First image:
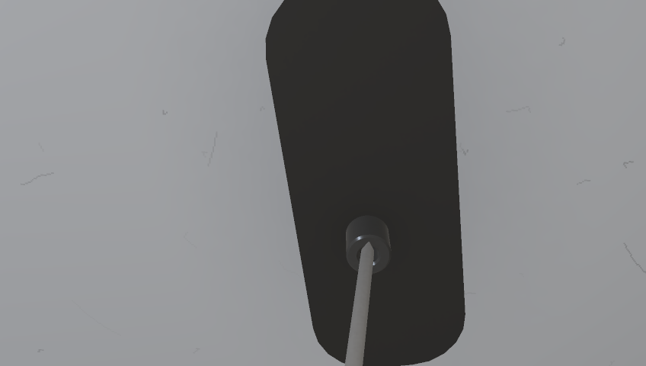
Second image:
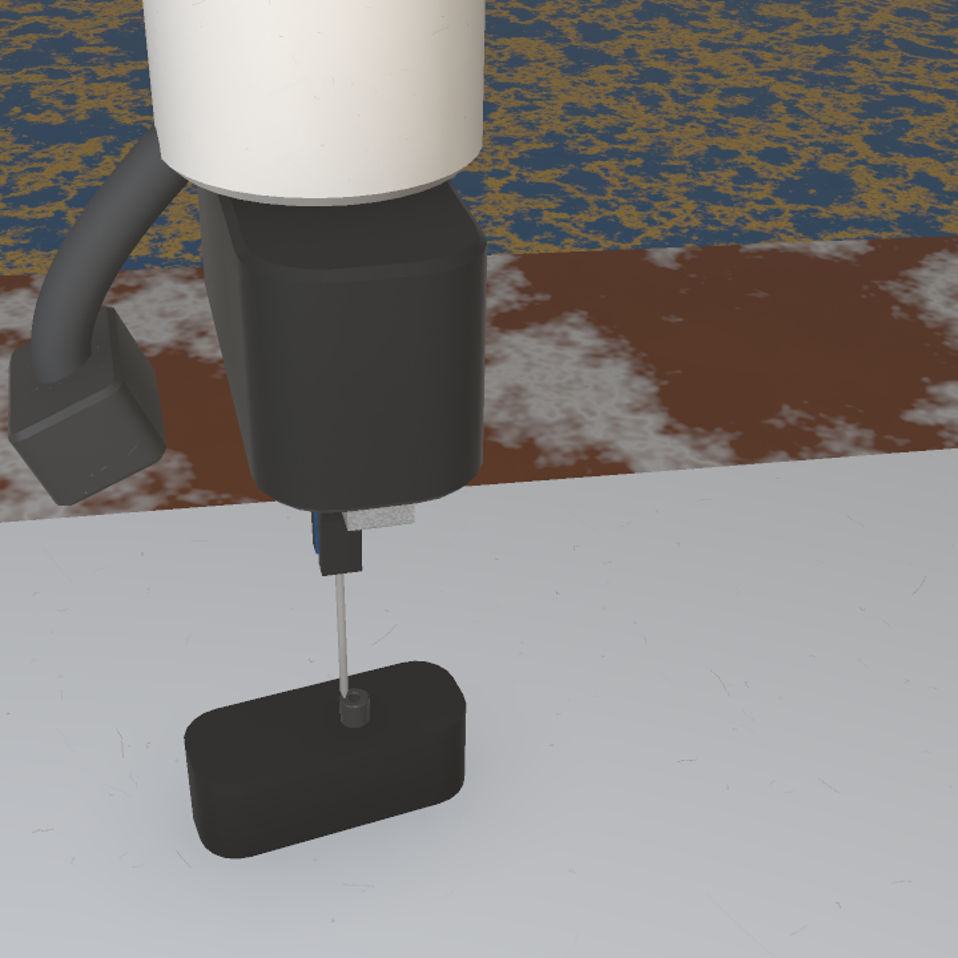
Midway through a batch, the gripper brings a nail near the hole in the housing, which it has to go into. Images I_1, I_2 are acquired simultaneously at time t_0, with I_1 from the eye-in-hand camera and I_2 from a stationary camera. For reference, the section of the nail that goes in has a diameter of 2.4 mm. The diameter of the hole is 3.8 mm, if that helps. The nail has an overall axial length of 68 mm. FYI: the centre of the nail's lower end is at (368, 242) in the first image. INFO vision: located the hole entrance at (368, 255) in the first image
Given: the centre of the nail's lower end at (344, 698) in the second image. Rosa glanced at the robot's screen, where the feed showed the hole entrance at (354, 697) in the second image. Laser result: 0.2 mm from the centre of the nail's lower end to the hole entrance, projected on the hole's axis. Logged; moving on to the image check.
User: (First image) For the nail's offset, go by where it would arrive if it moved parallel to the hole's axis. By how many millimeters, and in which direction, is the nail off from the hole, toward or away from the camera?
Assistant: 3 mm toward the camera

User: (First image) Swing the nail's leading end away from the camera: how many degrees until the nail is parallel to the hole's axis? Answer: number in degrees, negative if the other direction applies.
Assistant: -1

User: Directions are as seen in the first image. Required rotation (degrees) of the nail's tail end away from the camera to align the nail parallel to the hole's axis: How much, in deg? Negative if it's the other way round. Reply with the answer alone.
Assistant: 1

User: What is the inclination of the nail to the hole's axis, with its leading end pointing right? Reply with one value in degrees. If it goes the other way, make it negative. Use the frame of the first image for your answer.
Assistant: 5

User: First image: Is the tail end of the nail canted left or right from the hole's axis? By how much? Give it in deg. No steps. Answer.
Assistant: 5° left
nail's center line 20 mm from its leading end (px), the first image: (361, 303)
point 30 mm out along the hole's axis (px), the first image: (376, 362)
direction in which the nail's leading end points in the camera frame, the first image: [0.13, -0.38, 0.91]
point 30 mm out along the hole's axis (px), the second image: (351, 617)
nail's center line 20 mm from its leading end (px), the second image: (342, 650)
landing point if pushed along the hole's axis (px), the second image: (344, 698)
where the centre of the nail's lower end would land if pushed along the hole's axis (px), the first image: (368, 242)

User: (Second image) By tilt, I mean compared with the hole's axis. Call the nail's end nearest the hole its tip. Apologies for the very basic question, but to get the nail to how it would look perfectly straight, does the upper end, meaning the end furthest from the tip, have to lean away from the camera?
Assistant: Yes

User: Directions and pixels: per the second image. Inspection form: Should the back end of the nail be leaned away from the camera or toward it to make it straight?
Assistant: The back end should be leaned 6° away from the camera.
